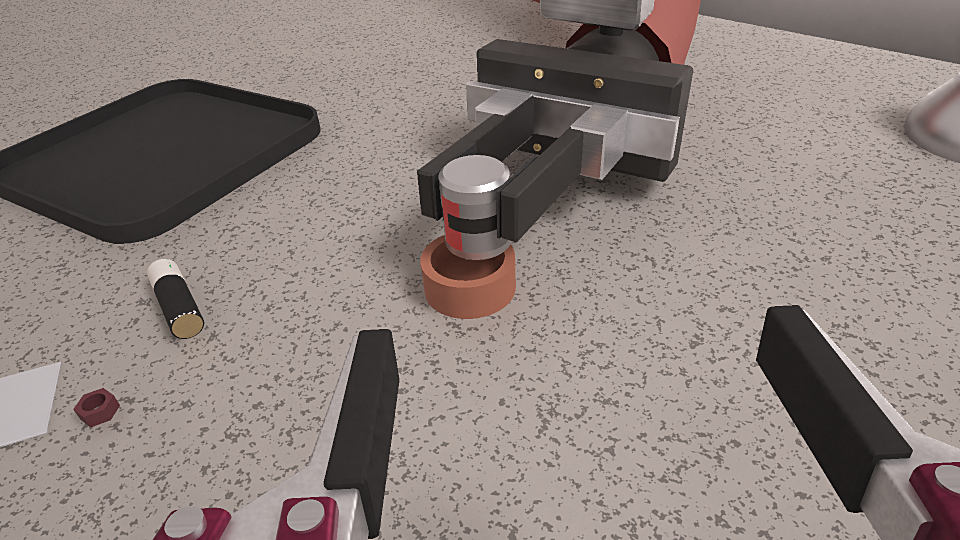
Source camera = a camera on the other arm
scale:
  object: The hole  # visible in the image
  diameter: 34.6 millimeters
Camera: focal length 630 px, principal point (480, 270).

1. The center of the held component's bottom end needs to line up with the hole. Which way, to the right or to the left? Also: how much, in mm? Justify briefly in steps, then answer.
Lower end at (478, 243), hole at (467, 257)
Gap along the axis ≈ 3.7 mm
Pushed straight in, it lands at (479, 249)
Its miss has a component of 12.1 px to the right
Scale that way ≈ 2.14 px/mm
Offset = 12.1 / 2.14 = 5.7 mm
So: 5.7 mm left

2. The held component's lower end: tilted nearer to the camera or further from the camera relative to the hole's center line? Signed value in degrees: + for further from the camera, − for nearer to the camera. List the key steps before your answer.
If it were straight, the held component would be seen about 54° from end-on
It's seen about 54° from end-on
Its top leans 54 - 54 = 0°
So: 0

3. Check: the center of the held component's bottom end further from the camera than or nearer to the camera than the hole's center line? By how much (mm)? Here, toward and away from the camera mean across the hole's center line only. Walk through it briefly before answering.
Lower end at (478, 243), hole at (467, 257)
Gap along the axis ≈ 3.7 mm
Pushed straight in, it lands at (479, 249)
Its miss has a component of 6.7 px further from the camera
Scale that way ≈ 1.29 px/mm
Offset = 6.7 / 1.29 = 5.2 mm
So: 5.2 mm further

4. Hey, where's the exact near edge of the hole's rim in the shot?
(469, 280)

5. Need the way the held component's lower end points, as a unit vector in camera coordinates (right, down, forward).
[0.05, 0.78, 0.62]

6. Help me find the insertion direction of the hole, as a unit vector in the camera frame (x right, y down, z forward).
[0.05, 0.78, 0.62]
